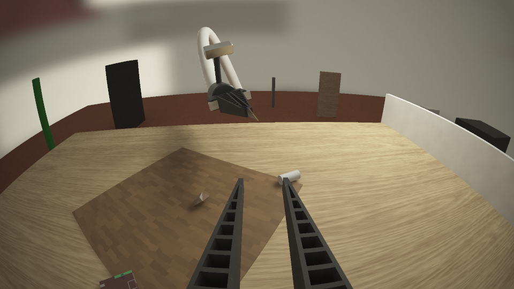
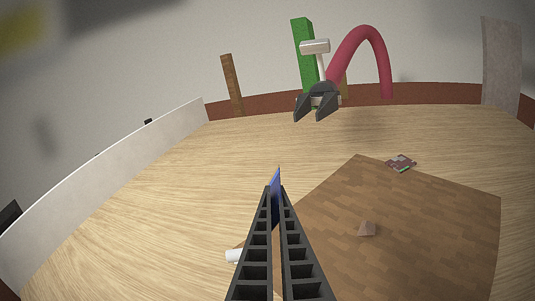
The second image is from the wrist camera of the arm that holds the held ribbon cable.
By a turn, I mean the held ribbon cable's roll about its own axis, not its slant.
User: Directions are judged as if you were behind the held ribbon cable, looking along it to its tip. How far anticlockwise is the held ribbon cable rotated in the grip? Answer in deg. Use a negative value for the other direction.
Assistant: -24
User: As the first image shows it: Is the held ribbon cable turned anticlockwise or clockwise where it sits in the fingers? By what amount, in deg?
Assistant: 24° anticlockwise
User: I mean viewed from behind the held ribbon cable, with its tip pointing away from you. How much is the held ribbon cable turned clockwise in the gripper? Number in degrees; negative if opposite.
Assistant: 24
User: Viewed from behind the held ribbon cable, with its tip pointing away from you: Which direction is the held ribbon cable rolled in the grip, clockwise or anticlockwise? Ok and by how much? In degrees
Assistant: 24° clockwise
